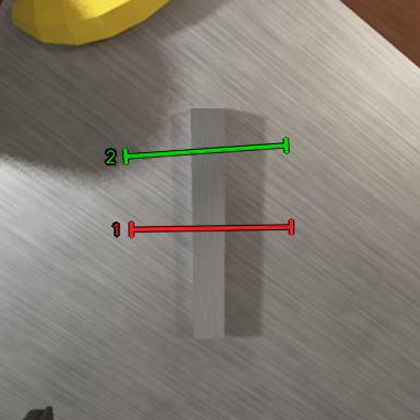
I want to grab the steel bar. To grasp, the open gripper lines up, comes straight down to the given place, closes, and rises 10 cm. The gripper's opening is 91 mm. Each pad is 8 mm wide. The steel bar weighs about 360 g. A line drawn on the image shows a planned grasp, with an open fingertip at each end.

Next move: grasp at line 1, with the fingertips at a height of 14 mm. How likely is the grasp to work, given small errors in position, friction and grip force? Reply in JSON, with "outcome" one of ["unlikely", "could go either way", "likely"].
{"outcome": "likely"}
